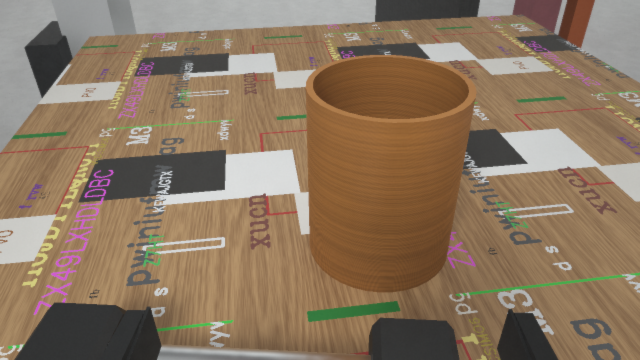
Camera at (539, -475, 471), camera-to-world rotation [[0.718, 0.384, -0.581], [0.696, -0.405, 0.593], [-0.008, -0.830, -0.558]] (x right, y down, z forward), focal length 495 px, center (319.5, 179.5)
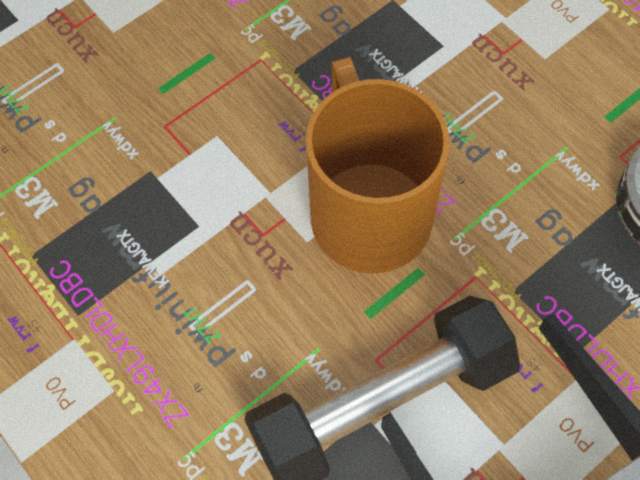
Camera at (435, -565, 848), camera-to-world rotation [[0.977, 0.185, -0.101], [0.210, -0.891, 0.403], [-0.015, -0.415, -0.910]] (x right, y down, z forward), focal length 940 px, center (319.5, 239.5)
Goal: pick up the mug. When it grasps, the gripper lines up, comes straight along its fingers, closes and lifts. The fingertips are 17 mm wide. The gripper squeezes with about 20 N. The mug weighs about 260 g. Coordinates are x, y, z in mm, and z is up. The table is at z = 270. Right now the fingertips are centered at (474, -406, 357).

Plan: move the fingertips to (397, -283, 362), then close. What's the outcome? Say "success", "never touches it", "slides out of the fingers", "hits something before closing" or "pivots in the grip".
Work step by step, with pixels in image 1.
Open fingertips: (286, 101) and (477, 101)
Their height above the table: 92 mm
Way in: clear.
The fingers overlap it by 47 mm from their tips.
Width at the pads: 83 mm
Once gripped, the pads press on it head-on.
Weight: about 260 g
Center of mass: (383, 176)
The pads can hold that.
Answer: success

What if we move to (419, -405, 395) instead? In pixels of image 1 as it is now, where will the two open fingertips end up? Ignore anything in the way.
(41, 144) and (360, 145)

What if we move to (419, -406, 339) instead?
(88, 277) and (354, 279)
